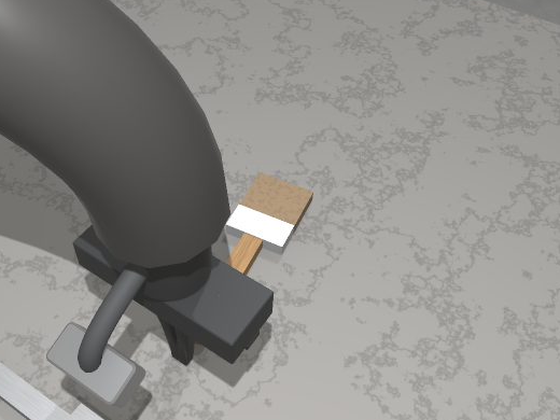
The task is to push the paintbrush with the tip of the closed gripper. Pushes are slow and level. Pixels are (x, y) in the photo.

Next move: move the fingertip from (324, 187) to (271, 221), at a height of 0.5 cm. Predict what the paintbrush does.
It slides along with almost no turn.
